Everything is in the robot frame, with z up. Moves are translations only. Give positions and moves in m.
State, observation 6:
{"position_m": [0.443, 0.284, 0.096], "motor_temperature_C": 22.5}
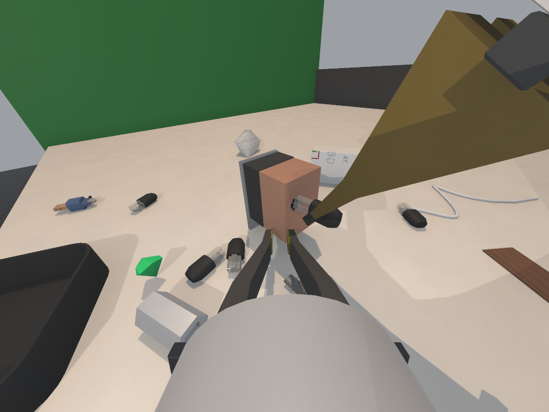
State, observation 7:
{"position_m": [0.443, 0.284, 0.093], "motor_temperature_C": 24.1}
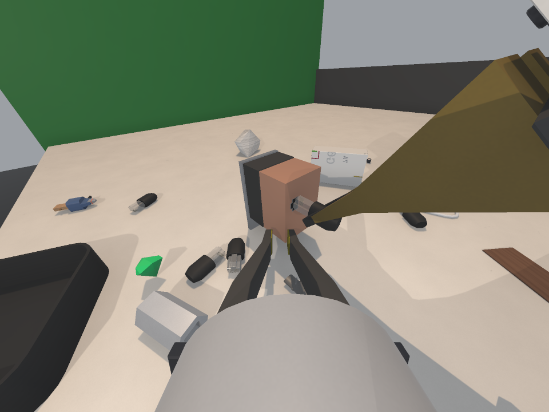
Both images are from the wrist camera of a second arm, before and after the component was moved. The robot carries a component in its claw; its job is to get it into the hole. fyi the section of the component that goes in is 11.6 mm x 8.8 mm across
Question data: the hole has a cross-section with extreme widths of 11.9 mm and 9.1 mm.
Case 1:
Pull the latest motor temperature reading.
24.1 C
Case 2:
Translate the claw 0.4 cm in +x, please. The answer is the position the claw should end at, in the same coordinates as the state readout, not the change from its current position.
[0.447, 0.284, 0.093]
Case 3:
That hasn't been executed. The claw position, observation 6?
[0.443, 0.284, 0.096]
